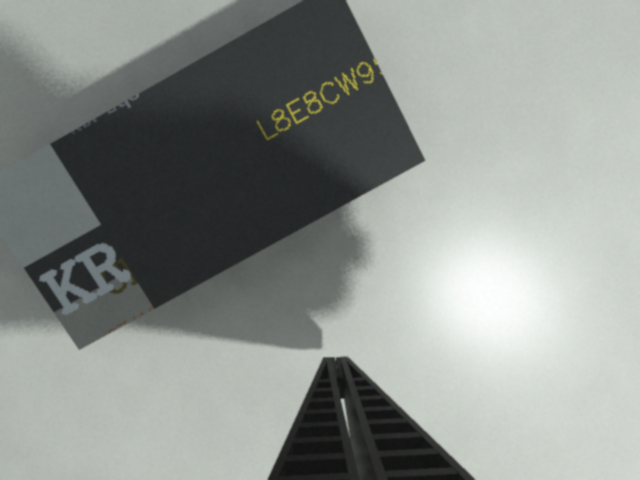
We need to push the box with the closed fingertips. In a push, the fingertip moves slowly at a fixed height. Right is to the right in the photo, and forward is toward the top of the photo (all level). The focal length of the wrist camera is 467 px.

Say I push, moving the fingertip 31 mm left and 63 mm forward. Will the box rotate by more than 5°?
Yes.

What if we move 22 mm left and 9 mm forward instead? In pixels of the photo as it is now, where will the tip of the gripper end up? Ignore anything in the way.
(269, 340)

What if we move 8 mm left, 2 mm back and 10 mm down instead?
(310, 360)
